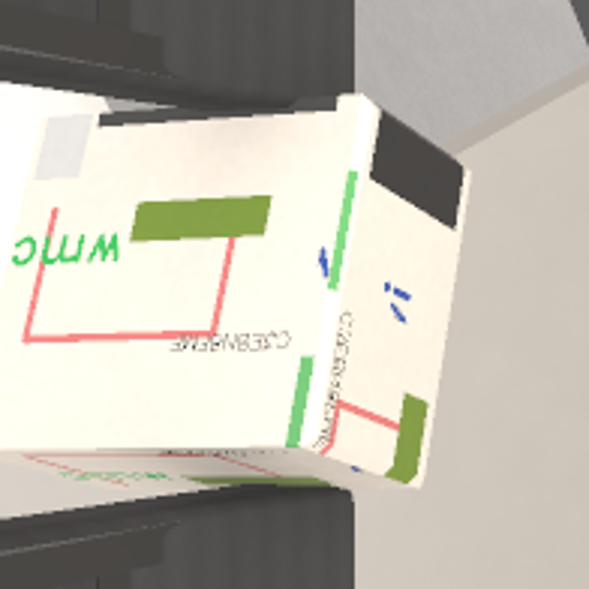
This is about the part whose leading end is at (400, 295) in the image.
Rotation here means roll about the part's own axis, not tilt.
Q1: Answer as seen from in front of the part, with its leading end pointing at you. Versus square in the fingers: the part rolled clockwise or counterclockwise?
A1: clockwise
